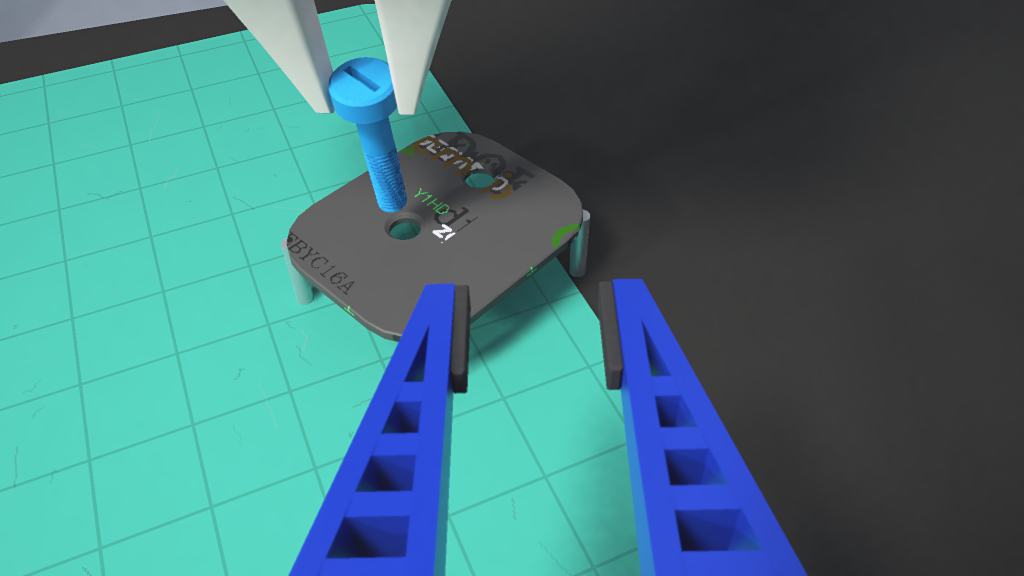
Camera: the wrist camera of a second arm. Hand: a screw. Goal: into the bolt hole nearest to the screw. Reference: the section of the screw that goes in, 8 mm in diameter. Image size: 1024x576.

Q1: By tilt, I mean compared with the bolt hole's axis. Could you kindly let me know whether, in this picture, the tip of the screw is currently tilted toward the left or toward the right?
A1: The tip is tilted toward the right.

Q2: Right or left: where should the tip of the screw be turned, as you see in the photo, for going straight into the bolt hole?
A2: left

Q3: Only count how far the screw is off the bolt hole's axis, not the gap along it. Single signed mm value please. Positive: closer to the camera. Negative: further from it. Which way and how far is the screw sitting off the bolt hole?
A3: 3.0

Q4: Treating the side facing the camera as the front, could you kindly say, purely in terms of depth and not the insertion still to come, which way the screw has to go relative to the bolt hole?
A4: Toward the back

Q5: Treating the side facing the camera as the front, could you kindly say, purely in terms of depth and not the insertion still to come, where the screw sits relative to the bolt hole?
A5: In front of it

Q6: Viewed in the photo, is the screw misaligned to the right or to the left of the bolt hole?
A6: Left

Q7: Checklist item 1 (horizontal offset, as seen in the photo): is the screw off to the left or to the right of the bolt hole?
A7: Left

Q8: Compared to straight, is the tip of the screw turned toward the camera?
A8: No
